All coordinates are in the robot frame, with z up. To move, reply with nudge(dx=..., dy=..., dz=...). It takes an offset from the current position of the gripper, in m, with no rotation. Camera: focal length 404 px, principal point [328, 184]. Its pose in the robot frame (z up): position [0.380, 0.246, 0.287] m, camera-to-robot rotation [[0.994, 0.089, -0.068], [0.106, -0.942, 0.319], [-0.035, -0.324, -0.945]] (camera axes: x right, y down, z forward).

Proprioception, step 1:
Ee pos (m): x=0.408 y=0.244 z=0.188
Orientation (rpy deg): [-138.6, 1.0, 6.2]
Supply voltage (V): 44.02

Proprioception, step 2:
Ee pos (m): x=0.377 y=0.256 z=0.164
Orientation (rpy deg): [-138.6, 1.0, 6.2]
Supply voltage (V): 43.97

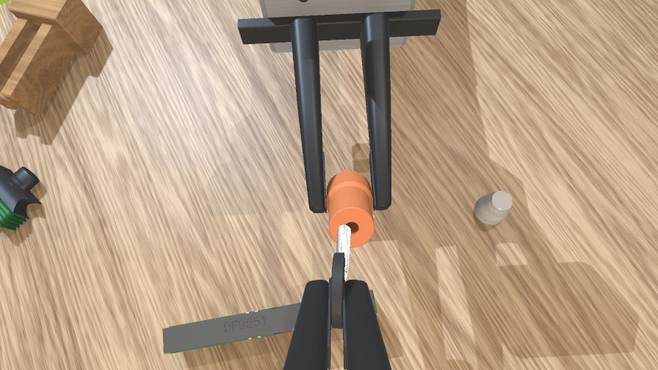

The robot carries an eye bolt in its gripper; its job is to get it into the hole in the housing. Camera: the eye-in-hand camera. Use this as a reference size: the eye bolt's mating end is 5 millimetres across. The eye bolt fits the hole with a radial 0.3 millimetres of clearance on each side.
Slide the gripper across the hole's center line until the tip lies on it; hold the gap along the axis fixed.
nudge(dx=0.003, dy=-0.001, dz=-0.001)
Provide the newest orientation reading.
[-138.6, 1.0, 6.2]
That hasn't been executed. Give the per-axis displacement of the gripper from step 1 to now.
x=-0.031 y=0.012 z=-0.024
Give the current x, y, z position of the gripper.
x=0.377 y=0.256 z=0.164
